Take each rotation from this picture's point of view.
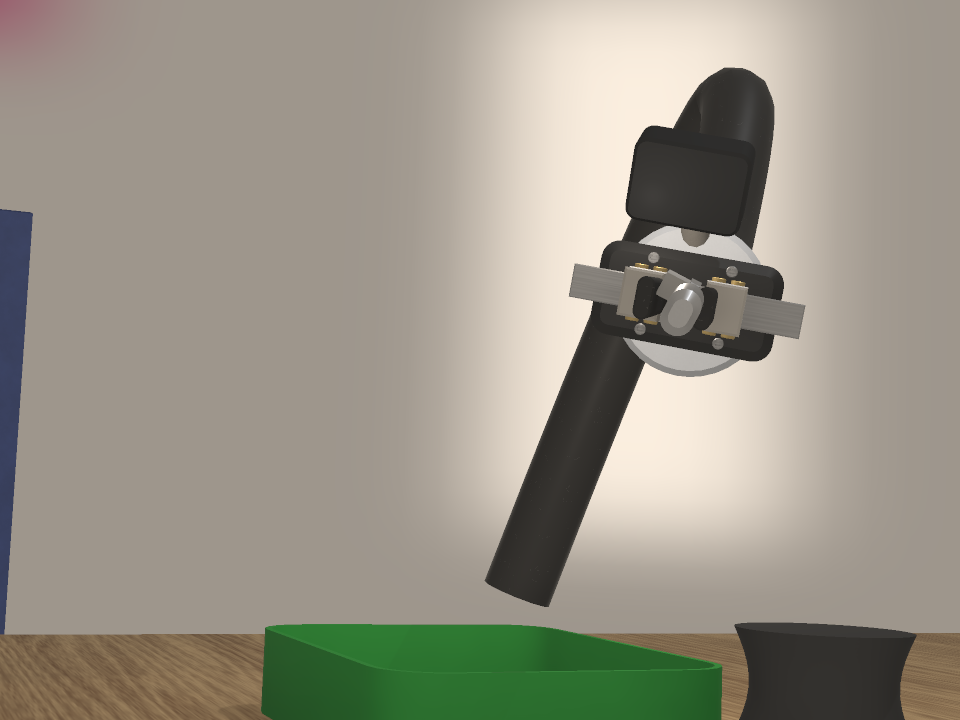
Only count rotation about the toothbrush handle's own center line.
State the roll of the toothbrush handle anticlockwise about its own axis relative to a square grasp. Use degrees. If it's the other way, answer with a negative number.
-18

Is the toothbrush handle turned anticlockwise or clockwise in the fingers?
clockwise

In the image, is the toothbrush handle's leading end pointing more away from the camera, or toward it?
toward
